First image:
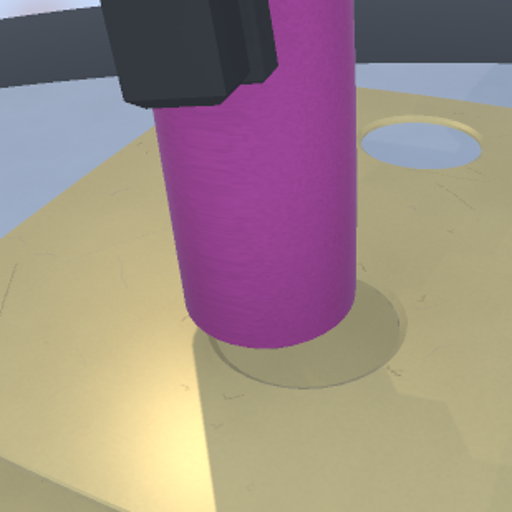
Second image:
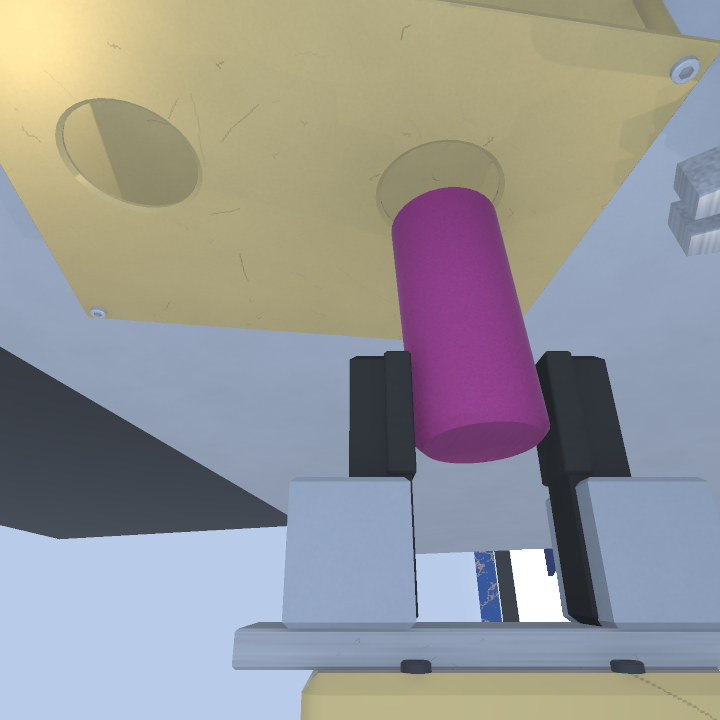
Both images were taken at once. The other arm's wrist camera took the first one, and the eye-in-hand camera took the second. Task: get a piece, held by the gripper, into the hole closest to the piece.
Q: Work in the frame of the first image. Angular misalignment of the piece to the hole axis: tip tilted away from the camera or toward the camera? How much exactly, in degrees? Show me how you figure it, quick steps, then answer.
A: Tip at (270, 297)
30 mm back along its center line: (257, 139)
If it were straight, that would be at (259, 135)
The difference has a component of 3.6 px toward the camera
At about 2.69 px/mm, that's 3.6 / 2.69 = 1.3 mm
Its back end leans asin(1.3 / 30) = 2° that way, so its tip points away from the camera
Answer: 2° away

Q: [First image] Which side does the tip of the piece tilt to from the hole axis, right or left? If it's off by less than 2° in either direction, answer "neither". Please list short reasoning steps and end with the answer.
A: Tip at (270, 297)
30 mm back along its center line: (257, 139)
If it were straight, that would be at (259, 135)
The difference has a component of 2.0 px left
At about 6.76 px/mm, that's 2.0 / 6.76 = 0.3 mm
Its back end leans asin(0.3 / 30) = 1° that way, so its tip points right
Answer: neither

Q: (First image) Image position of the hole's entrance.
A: (307, 319)

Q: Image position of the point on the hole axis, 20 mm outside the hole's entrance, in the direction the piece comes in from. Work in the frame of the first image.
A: (304, 219)

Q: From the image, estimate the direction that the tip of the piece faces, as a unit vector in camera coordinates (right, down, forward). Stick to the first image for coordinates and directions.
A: [0.11, 0.80, 0.60]

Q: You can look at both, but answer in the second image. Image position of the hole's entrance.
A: (439, 195)

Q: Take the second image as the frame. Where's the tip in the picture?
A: (442, 223)

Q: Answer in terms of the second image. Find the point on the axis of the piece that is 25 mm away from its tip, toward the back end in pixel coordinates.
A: (455, 295)

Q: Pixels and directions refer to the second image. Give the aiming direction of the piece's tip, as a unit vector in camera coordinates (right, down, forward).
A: [-0.05, -0.87, 0.50]

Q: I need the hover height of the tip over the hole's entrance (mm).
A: 4.6

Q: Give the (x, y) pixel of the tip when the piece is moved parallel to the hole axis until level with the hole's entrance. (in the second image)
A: (441, 211)

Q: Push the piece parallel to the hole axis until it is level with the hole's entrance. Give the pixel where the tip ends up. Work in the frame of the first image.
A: (271, 319)
